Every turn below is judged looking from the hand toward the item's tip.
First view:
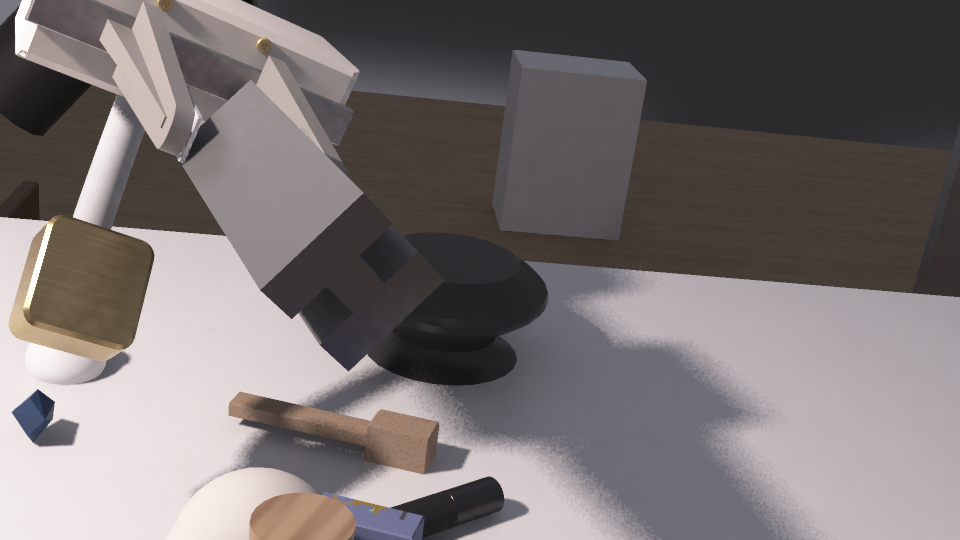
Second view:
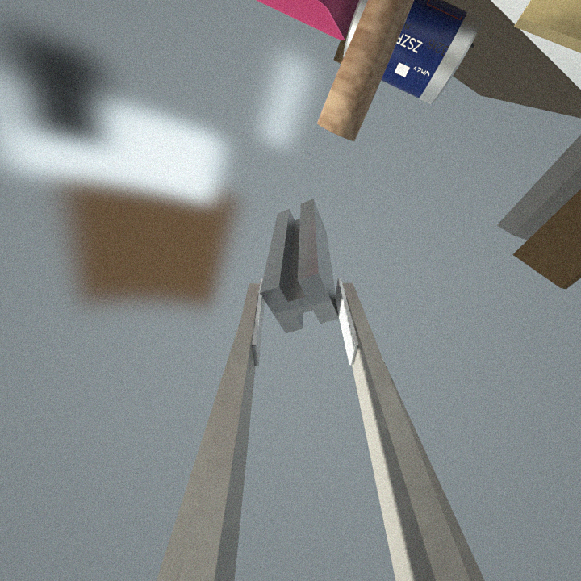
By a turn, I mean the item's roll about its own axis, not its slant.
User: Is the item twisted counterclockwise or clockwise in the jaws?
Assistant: counterclockwise

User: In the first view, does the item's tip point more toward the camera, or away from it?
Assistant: toward

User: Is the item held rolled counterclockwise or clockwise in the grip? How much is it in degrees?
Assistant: 24 degrees counterclockwise
